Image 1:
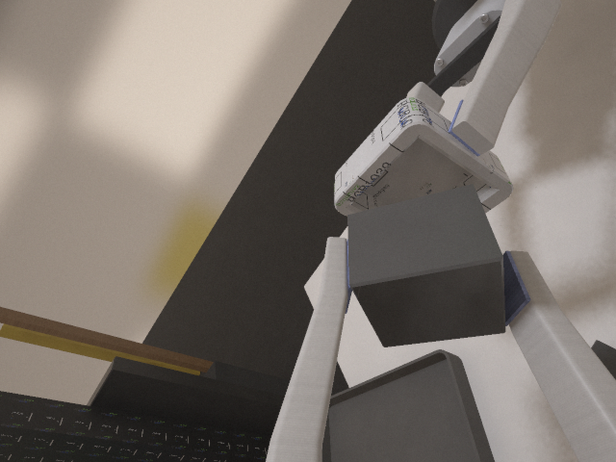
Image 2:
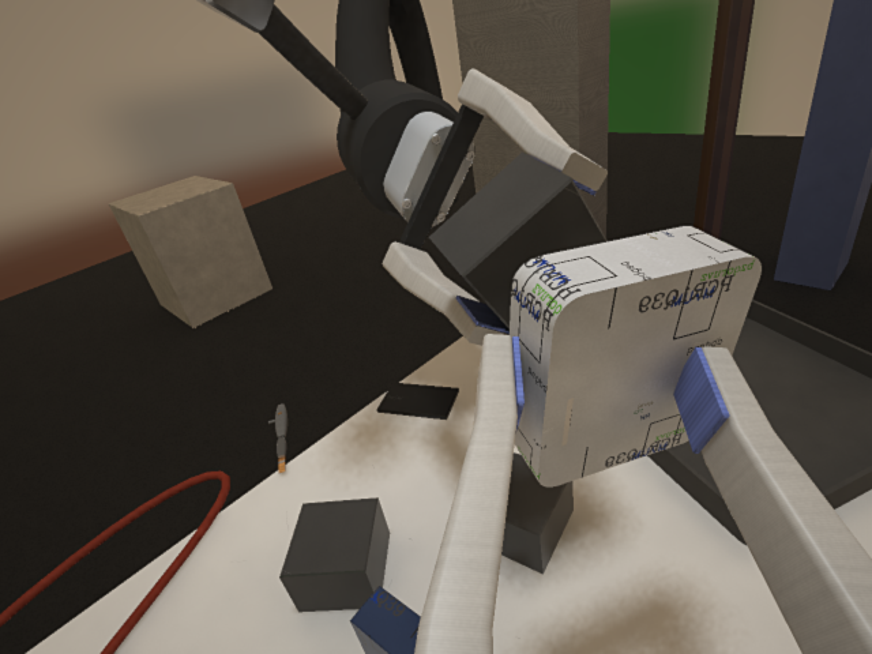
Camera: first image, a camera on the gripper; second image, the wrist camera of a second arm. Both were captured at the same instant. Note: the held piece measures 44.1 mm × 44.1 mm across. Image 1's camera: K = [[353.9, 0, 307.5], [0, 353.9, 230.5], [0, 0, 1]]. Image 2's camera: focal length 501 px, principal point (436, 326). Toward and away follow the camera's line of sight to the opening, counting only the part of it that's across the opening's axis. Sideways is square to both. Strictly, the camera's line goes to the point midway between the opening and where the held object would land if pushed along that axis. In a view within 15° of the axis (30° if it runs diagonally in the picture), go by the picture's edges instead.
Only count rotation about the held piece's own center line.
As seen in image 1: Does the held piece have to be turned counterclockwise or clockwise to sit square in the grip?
Clockwise

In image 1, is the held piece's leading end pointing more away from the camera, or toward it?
Away

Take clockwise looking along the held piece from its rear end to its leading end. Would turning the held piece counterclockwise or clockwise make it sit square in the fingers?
Clockwise
